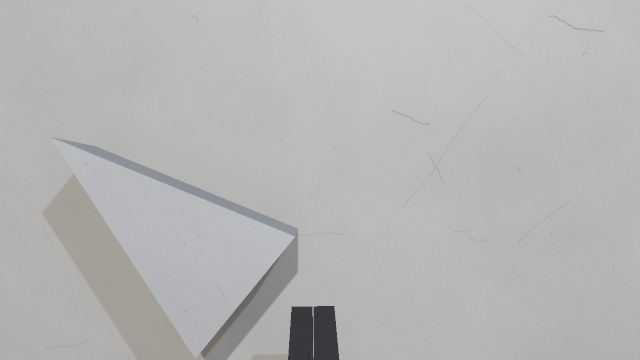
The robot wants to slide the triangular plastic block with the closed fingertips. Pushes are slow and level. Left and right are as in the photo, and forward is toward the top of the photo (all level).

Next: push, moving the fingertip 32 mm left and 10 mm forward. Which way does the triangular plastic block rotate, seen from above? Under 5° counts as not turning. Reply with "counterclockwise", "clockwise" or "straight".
clockwise
